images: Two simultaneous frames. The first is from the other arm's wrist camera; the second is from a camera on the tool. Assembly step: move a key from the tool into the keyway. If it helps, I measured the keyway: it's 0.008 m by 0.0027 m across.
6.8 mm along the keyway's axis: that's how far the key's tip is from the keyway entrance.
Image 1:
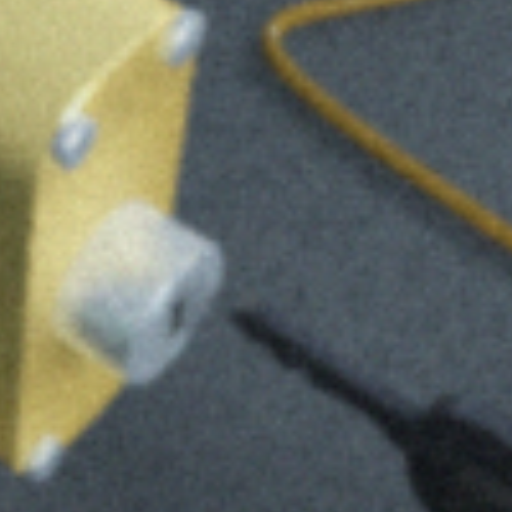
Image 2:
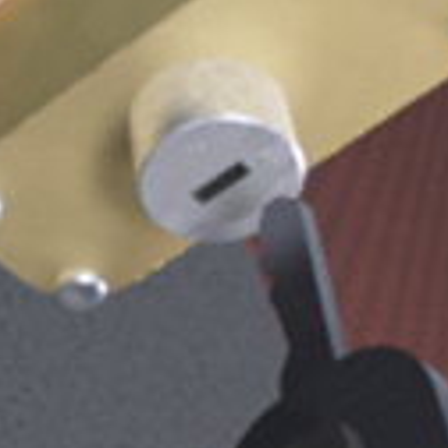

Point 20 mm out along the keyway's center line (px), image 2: (245, 302)
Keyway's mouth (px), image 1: (176, 317)
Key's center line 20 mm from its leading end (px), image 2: (302, 329)
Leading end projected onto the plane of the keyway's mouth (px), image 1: (190, 280)
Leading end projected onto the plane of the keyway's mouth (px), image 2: (267, 168)
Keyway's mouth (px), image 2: (220, 182)

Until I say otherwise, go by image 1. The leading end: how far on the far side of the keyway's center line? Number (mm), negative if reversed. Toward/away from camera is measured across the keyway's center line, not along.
-3.4
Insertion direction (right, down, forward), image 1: [-0.78, -0.53, 0.35]
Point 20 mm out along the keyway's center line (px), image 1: (305, 399)
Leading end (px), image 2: (276, 205)

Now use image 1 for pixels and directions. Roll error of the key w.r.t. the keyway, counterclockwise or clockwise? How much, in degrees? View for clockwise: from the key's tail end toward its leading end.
5.3 degrees counterclockwise
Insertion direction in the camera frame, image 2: [-0.08, -0.56, 0.82]
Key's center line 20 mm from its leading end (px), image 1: (362, 396)
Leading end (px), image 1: (234, 308)

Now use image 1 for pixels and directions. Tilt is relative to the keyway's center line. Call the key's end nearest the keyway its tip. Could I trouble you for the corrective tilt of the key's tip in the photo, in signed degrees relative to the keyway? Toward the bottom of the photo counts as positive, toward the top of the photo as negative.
+2.5°

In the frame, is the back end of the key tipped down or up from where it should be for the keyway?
down

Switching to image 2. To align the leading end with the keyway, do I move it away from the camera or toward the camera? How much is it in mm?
0.7 mm away

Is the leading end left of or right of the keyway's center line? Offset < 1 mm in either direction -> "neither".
Right

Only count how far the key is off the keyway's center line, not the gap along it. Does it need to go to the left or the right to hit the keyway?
left
